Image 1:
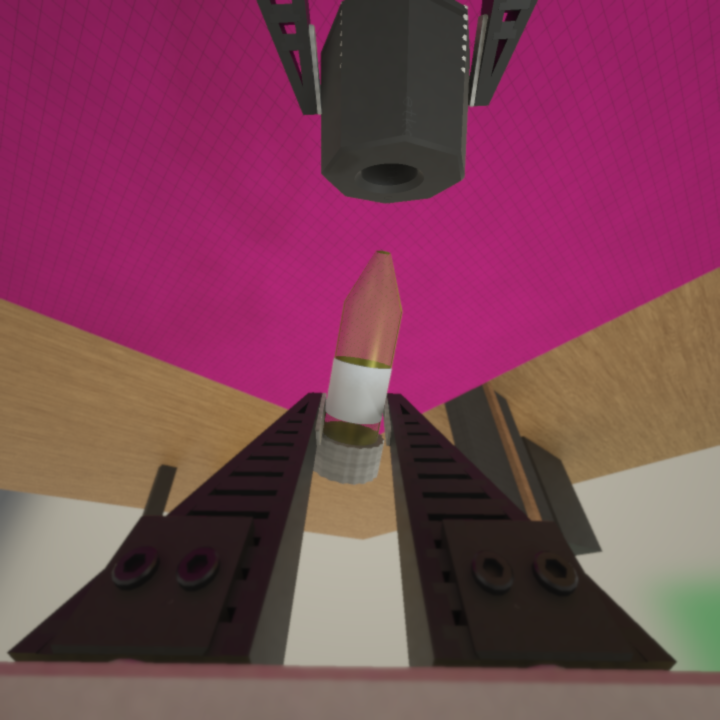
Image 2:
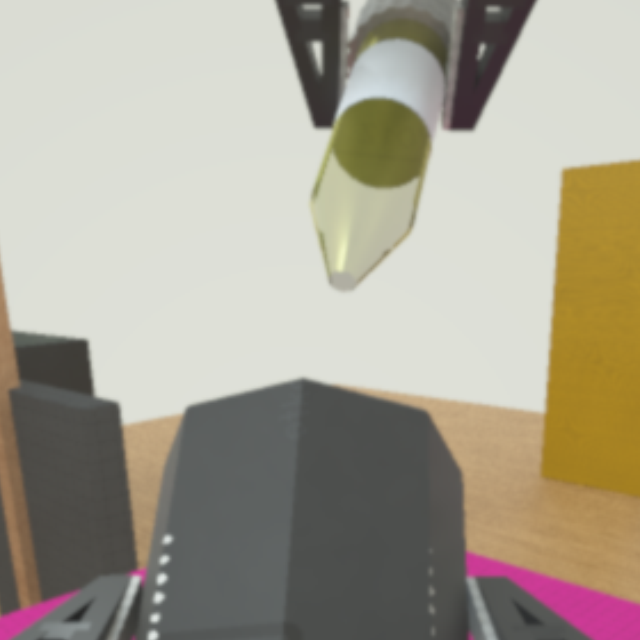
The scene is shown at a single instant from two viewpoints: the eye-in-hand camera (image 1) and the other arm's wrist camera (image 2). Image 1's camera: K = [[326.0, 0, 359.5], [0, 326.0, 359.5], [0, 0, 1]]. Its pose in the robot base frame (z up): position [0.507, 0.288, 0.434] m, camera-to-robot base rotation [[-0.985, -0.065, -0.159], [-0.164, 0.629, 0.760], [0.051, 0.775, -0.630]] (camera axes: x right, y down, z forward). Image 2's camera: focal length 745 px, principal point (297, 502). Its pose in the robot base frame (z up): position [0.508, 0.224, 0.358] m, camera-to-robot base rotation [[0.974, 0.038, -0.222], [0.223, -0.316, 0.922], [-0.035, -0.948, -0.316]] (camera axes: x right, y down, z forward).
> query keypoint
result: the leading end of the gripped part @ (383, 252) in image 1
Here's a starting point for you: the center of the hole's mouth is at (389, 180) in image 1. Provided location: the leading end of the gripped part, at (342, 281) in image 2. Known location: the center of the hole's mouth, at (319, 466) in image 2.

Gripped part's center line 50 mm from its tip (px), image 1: (351, 423)
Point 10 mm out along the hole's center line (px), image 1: (388, 214)
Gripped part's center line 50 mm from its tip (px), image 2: (399, 77)
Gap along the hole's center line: 24.2 mm
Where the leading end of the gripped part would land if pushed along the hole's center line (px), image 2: (335, 419)
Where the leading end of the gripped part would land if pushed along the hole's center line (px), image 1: (385, 159)
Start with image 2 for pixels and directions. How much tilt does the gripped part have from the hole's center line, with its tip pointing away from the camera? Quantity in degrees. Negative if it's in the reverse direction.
-1
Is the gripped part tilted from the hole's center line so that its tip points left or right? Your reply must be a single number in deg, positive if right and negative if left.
-10
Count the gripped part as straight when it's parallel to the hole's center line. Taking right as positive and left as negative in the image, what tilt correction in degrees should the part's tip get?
10°
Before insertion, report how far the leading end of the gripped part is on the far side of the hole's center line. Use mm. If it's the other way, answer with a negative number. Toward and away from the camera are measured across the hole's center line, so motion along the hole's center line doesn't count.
-12.9
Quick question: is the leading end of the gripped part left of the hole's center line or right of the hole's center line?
Right
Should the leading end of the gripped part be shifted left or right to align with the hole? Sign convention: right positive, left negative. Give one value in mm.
-1.9
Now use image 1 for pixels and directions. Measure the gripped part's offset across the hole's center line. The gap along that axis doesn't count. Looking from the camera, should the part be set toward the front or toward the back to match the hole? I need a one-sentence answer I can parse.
It should be set toward the back.
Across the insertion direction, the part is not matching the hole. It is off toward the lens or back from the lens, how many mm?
Toward the lens, 12.9 mm.
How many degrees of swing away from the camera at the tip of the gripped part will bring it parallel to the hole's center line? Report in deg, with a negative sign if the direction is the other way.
0
